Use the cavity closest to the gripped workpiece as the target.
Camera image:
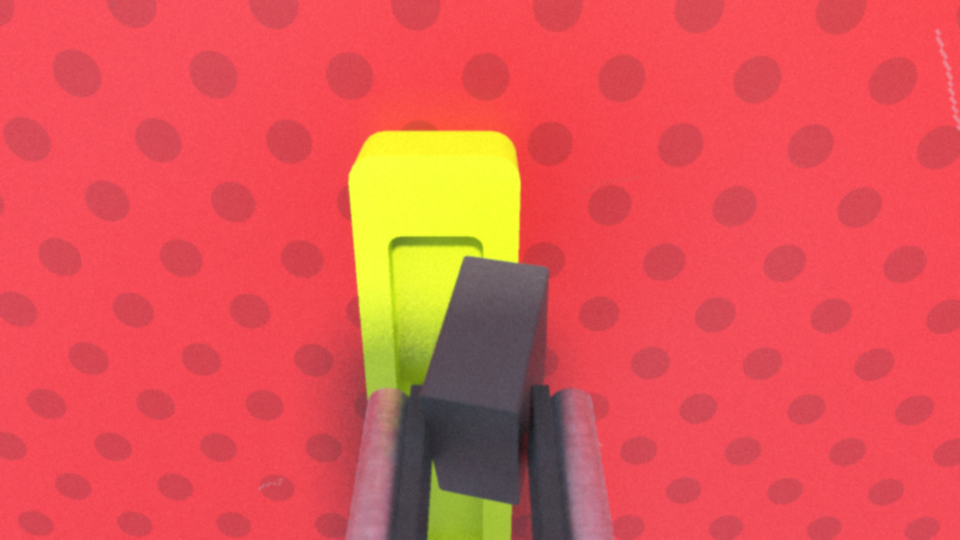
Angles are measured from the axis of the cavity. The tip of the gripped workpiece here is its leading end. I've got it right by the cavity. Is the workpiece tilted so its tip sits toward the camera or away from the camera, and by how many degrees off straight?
Tip toward the camera, 25°

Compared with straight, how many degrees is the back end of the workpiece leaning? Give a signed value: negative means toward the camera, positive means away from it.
+25°

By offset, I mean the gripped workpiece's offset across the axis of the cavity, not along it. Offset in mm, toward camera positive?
4.9 mm

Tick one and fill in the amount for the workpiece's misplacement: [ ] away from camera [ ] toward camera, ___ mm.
Toward camera, 4.9 mm

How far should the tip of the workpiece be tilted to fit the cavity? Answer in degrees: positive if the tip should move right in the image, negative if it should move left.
-12°

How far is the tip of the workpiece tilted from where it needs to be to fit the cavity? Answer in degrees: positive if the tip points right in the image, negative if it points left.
+12°

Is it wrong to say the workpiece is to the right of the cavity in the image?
No

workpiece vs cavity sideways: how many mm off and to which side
11.2 mm, right

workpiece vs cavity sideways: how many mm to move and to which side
11.2 mm, left
